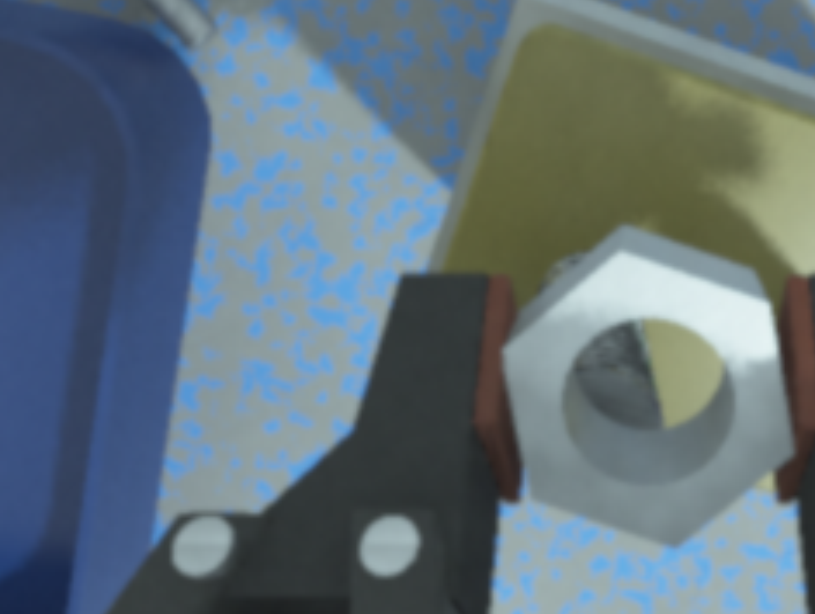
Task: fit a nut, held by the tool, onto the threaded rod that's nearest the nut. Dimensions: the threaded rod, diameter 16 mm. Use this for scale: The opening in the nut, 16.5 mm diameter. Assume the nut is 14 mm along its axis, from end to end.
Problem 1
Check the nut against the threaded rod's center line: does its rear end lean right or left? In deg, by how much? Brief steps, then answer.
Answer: Leading end at x=648, y=356
10 mm back along its center line: x=648, y=389
If it were straight, that would be at x=657, y=395
The difference has a component of 7.5 px left
At about 10.16 px/mm, that's 7.5 / 10.16 = 0.7 mm
Its rear end leans asin(0.7 / 10) = 4° that way, so its leading end points right
=> 4 degrees left
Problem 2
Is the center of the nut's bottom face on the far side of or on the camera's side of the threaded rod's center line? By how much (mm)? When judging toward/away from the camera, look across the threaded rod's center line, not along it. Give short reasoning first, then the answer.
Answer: Leading end at x=648, y=356, threaded rod at x=597, y=435
Gap along the axis ≈ 3.0 mm
Pushed straight on, it lands at x=646, y=345
Its miss has a component of 81.2 px towards the camera
Scale that way ≈ 8.41 px/mm
Offset = 81.2 / 8.41 = 9.7 mm
=> 9.7 mm to the camera's side
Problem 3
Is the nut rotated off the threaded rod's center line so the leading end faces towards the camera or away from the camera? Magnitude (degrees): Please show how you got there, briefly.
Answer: If it were straight, the nut would be seen about 23° from end-on
It's seen about 18° from end-on
Its rear end leans 23 - 18 = 5° towards the camera, so its leading end points away from the camera
=> 5 degrees away
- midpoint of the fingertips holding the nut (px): x=648, y=325
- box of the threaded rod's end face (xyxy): [532, 374, 661, 494]
